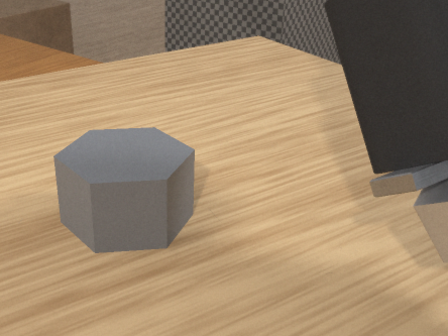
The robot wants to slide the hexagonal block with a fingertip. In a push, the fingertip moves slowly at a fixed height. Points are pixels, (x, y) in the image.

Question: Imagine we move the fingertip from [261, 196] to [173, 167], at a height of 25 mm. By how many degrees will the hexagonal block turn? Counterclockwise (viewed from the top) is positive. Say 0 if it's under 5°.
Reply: 27
